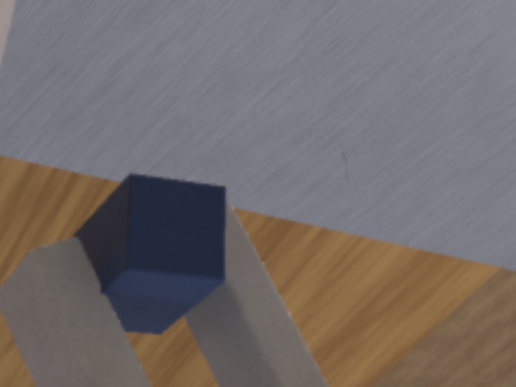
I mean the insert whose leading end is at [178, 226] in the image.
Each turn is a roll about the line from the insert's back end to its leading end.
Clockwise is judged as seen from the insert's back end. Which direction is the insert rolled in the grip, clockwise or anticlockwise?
Anticlockwise

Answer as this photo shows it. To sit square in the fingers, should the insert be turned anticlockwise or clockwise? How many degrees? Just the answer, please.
Anticlockwise, 26°

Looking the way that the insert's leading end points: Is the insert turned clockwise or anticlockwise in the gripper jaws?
Anticlockwise

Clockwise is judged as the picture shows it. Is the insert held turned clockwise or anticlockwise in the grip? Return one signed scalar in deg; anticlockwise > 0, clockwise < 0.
-26
